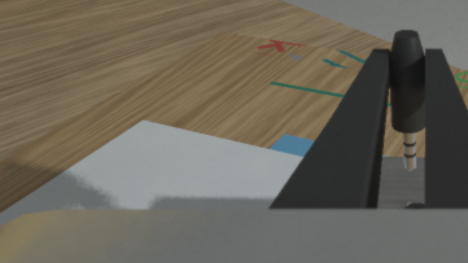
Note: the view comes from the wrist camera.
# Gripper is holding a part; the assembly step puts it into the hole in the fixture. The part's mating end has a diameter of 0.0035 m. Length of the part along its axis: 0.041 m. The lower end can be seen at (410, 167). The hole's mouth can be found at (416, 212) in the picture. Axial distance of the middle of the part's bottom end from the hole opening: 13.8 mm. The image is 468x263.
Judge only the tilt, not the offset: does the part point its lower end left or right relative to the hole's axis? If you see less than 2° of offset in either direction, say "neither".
neither

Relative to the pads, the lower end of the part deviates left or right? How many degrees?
1° right

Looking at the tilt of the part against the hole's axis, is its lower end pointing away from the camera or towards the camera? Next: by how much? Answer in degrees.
0°

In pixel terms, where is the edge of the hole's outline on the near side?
(417, 216)

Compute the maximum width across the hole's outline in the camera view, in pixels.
14

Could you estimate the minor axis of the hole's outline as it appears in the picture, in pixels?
10

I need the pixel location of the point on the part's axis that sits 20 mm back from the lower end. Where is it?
(408, 104)

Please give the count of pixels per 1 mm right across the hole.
3.4

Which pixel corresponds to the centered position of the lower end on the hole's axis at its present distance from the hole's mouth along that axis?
(416, 169)

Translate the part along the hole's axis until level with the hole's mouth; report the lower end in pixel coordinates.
(411, 209)

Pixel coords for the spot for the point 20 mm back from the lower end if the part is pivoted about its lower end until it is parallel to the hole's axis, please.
(409, 104)
